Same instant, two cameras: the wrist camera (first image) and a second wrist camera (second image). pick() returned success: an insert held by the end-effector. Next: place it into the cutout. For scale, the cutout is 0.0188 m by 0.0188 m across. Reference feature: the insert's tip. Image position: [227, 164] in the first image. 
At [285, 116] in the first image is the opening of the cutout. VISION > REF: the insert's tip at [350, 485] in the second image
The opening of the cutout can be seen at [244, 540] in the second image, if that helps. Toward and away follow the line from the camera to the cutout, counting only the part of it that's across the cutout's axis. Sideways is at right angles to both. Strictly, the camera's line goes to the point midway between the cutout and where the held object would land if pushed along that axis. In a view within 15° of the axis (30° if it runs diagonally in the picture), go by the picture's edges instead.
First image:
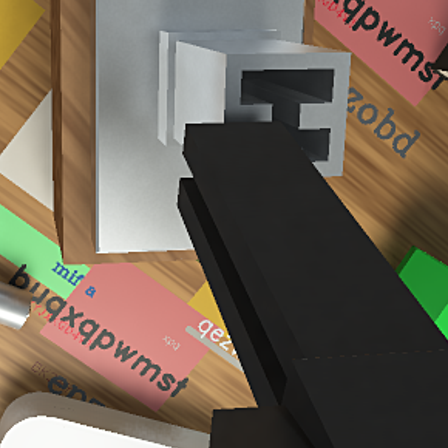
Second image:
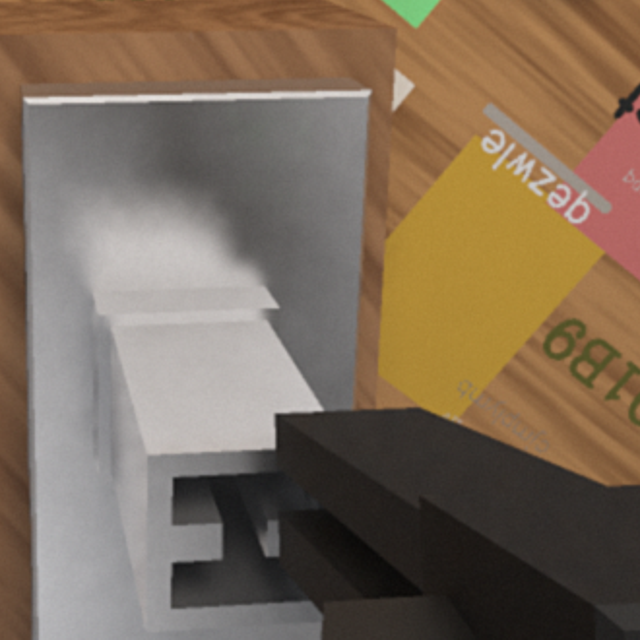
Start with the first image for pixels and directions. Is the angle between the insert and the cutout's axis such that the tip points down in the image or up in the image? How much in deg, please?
Up, 14°
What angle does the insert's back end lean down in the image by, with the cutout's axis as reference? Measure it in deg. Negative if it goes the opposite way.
14
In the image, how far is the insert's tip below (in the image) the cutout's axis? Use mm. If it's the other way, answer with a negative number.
14
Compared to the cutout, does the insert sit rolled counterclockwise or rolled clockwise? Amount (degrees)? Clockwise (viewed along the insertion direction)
0°
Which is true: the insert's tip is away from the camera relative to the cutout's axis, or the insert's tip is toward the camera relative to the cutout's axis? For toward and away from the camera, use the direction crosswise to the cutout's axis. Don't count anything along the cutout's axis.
Toward
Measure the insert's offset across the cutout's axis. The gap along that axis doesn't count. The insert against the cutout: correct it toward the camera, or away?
away
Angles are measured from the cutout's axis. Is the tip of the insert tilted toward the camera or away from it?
toward
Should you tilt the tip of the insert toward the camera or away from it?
away
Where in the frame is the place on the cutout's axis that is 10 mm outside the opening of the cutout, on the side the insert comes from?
[305, 125]
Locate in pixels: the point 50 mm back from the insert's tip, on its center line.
[330, 348]
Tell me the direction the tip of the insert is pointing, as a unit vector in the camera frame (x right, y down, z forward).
[-0.10, -0.49, 0.87]
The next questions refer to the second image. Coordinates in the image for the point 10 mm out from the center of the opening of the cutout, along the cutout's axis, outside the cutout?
[262, 585]
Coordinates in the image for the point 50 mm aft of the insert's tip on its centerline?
[520, 608]
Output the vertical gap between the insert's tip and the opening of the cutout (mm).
3 mm
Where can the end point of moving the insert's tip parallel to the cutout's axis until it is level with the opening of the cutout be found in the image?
[343, 473]
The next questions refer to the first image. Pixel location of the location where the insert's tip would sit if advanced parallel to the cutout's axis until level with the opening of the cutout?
[222, 161]
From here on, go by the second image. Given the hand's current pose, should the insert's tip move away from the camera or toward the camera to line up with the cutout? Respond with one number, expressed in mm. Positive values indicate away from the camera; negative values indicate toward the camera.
3
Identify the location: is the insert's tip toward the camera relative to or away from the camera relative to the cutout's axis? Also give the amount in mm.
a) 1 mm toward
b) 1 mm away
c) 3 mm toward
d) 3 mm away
c
